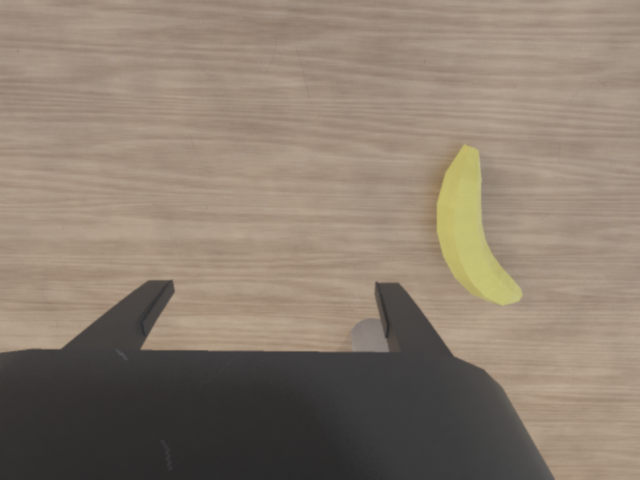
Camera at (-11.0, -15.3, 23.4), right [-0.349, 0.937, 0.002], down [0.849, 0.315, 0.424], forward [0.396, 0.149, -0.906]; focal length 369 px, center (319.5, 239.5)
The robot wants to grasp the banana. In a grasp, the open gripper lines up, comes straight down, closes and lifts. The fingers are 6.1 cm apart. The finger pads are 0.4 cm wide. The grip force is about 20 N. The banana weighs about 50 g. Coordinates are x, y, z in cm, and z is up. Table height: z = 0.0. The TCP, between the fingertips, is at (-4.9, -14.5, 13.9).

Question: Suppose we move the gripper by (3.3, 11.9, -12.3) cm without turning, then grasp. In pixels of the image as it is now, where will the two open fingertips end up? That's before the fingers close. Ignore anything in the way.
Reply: (399, 279) and (487, 280)

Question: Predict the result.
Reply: A finger hits the banana on the way in.

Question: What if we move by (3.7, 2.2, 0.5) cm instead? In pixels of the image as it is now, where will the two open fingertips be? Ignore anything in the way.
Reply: (213, 398) and (392, 399)

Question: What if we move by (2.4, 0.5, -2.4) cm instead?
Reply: (197, 306) and (353, 308)

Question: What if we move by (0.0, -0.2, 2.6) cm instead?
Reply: (125, 342) and (381, 344)

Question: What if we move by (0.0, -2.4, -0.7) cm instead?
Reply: (106, 250) and (301, 252)

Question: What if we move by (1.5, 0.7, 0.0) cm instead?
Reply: (187, 329) and (375, 331)

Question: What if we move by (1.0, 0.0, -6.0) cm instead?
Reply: (216, 233) and (348, 234)

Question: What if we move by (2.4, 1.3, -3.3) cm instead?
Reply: (222, 299) and (369, 300)

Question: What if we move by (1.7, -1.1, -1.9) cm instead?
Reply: (152, 286) and (320, 288)
